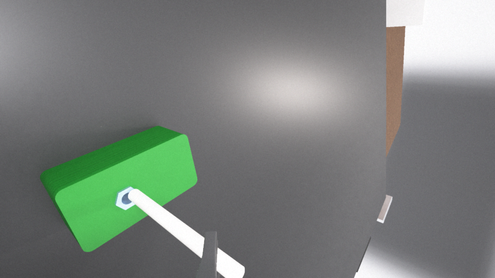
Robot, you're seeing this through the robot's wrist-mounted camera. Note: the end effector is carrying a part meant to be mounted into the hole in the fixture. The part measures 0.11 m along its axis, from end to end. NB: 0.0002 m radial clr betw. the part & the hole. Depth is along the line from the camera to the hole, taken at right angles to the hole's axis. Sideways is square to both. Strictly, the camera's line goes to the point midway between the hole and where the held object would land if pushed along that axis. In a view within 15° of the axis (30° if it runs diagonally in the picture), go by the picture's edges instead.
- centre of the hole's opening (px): (128, 198)
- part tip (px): (134, 194)
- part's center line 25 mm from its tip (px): (151, 207)
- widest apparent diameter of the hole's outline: 14 px
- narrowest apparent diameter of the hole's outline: 10 px
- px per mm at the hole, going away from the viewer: 1.1
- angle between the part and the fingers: 45 deg
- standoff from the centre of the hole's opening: 1 mm
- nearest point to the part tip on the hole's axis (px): (128, 198)
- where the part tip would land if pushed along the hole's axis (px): (133, 194)
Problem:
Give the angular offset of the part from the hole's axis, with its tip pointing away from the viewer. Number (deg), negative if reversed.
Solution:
-2
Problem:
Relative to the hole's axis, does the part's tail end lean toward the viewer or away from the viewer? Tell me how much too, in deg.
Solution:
2 deg away
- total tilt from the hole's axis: 2 deg
